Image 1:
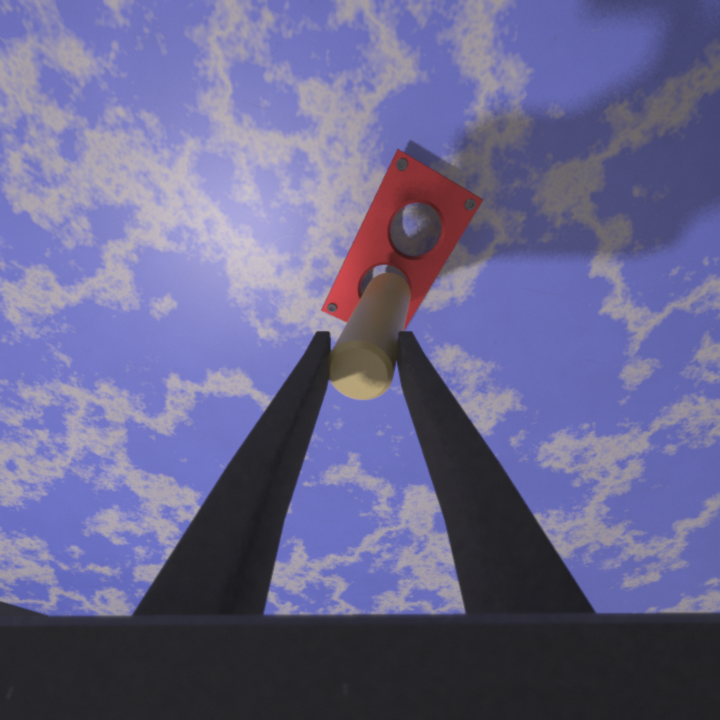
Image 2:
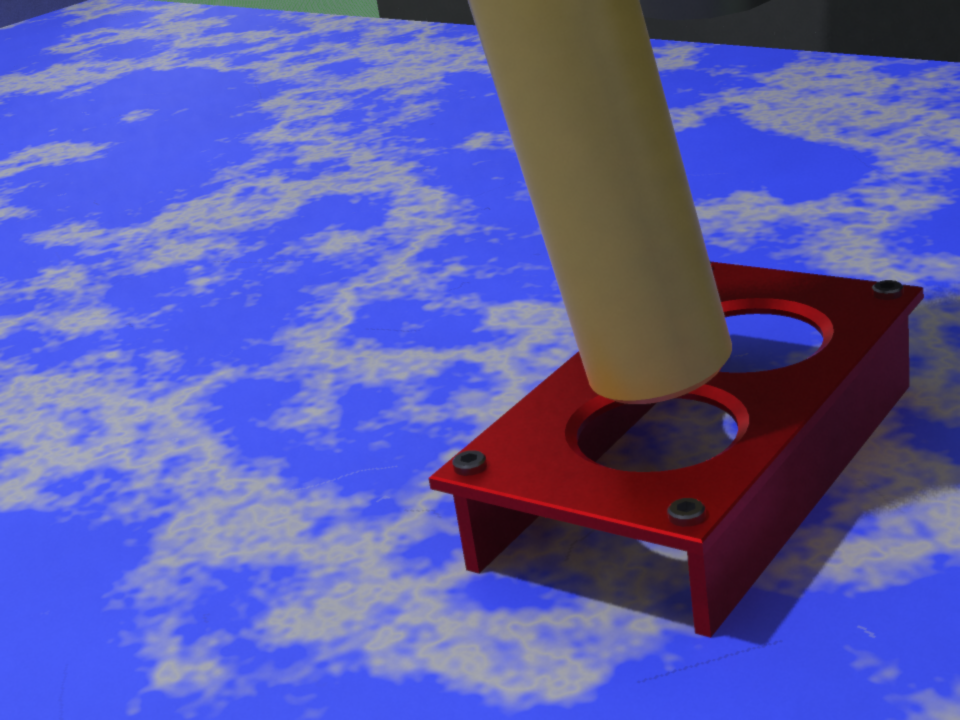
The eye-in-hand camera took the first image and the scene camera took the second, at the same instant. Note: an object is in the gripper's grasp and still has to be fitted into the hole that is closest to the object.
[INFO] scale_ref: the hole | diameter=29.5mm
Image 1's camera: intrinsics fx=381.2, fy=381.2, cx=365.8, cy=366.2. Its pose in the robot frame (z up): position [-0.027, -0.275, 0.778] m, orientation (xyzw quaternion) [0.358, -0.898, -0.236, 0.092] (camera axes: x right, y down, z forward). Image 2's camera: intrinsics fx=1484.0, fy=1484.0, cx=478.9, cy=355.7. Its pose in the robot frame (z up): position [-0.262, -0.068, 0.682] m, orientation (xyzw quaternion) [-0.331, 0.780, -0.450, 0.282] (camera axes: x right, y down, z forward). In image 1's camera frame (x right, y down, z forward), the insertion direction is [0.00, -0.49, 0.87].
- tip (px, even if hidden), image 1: (388, 293)
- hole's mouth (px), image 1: (384, 289)
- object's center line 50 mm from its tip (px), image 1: (376, 326)
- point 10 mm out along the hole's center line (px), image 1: (385, 294)
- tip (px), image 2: (662, 371)
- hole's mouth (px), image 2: (656, 423)
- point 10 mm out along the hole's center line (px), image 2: (650, 375)
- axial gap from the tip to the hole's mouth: 10 mm
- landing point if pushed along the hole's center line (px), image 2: (667, 421)
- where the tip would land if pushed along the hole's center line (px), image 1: (387, 288)
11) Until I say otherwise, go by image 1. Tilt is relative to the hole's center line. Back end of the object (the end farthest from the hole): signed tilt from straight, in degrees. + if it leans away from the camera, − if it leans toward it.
-2°
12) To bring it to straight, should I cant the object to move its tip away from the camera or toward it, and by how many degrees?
Tip toward the camera, 2°
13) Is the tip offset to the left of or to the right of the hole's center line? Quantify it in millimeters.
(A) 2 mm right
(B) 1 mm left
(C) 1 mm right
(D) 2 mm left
A
